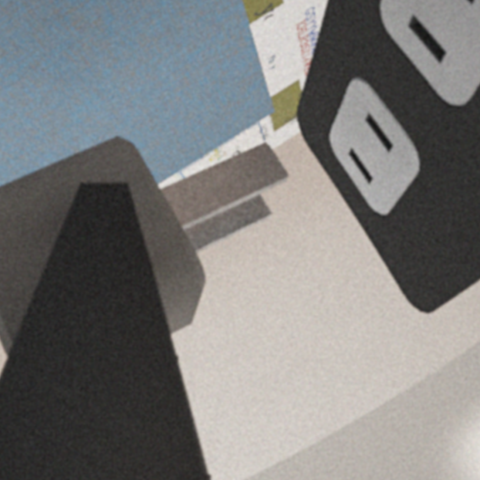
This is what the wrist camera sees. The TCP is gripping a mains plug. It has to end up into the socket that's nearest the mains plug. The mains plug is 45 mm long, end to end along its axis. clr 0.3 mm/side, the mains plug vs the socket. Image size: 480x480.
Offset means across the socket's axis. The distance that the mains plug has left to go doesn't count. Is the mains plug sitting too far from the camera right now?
No
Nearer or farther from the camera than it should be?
nearer
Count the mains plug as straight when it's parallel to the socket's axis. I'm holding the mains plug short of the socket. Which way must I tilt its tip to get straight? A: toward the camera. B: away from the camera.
A
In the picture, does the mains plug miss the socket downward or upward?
It misses upward in the picture.
